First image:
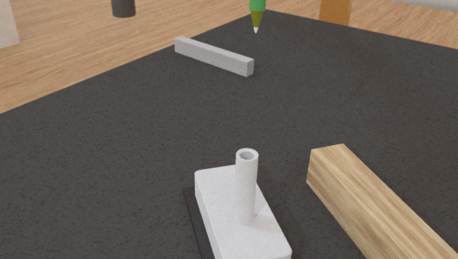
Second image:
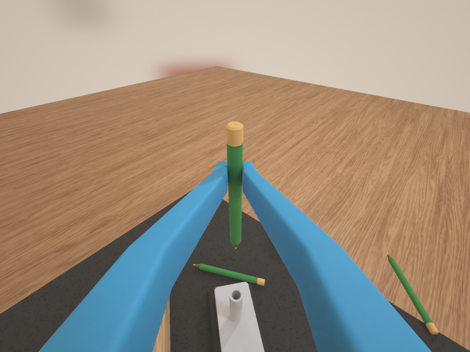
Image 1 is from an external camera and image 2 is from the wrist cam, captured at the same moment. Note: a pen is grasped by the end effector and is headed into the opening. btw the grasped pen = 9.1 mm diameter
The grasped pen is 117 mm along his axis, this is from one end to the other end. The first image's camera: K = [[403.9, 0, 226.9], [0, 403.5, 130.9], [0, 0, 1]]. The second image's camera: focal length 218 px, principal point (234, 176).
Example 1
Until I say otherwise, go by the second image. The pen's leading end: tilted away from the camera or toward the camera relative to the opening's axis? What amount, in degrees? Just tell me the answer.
away, 2°
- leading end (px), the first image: (255, 32)
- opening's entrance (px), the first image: (247, 154)
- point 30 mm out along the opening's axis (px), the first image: (249, 115)
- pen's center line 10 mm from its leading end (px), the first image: (256, 14)
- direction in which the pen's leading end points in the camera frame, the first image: [-0.02, 0.87, 0.50]
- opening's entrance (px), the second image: (236, 294)
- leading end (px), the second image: (235, 248)
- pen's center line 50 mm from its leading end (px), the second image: (235, 209)
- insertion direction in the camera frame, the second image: [0.00, 0.80, 0.61]
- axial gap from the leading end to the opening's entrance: 83.7 mm
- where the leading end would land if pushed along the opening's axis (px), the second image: (235, 293)
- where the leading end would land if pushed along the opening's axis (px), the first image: (248, 155)
